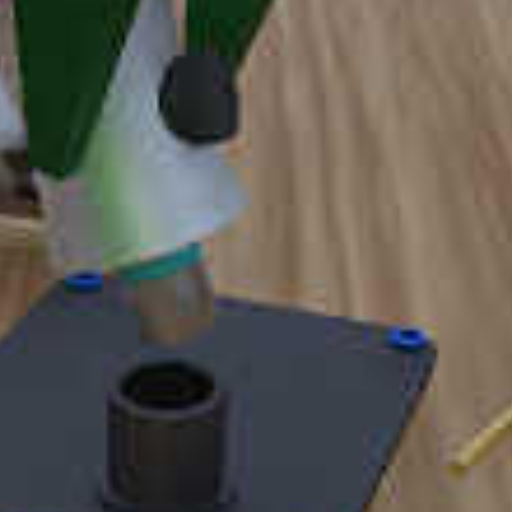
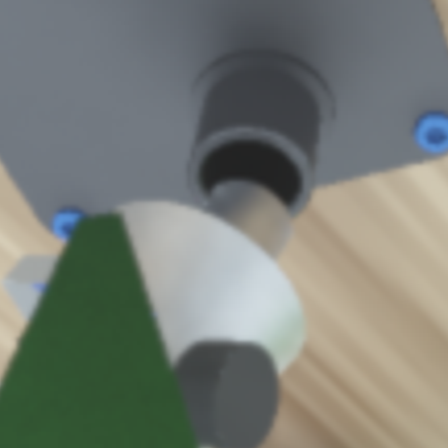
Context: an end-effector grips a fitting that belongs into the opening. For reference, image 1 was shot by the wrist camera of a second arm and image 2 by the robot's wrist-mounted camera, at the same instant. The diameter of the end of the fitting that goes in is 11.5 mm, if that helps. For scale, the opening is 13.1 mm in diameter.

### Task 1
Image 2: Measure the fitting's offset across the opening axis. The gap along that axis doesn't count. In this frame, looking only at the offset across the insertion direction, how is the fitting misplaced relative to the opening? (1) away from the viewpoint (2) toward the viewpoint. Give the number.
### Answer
2
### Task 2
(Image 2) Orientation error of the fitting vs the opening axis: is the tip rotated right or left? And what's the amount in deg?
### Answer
20 degrees right
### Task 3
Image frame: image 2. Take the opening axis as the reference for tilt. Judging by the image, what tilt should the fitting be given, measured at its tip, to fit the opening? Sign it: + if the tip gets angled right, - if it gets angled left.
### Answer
-20°
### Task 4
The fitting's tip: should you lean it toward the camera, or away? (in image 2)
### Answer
away
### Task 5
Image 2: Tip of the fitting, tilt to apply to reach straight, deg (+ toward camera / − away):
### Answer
-9°
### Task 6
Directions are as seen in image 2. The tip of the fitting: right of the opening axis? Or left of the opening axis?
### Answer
right
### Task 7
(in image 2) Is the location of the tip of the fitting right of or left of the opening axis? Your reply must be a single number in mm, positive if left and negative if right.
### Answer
-1.0
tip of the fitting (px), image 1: (181, 329)
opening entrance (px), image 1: (167, 384)
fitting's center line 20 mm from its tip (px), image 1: (135, 192)
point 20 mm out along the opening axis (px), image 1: (169, 254)
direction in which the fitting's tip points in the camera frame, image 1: [0.31, 0.88, 0.36]
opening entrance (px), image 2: (250, 181)
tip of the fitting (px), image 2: (252, 214)
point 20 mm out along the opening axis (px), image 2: (232, 282)
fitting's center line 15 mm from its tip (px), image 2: (195, 294)
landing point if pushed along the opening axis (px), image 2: (259, 173)
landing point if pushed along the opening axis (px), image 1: (180, 384)
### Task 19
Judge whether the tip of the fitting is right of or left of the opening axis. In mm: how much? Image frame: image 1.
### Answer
1.9 mm right
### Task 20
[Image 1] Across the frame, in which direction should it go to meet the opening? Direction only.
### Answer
left
